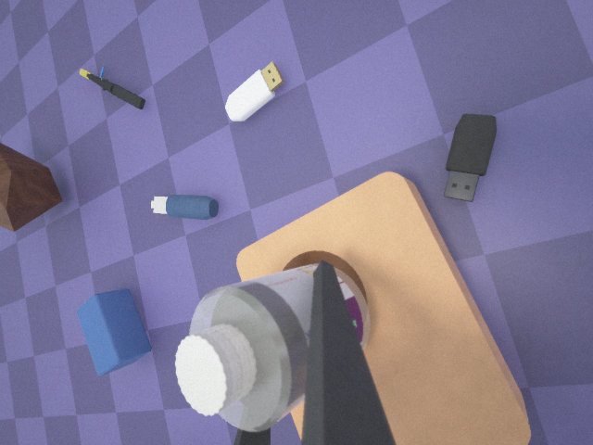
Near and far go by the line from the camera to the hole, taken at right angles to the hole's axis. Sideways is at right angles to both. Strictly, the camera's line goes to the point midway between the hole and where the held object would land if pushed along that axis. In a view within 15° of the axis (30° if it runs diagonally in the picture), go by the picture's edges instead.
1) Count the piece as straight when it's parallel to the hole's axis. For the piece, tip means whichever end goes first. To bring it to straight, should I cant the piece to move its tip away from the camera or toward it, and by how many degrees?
Tip away from the camera, 8°
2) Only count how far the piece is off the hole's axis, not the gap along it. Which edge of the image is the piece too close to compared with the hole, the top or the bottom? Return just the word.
bottom
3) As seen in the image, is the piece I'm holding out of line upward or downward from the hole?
downward
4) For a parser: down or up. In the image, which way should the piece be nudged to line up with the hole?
up
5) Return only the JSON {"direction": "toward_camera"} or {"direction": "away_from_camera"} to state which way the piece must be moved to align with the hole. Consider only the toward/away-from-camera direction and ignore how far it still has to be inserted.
{"direction": "away_from_camera"}
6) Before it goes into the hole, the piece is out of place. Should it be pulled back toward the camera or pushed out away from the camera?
Pushed out
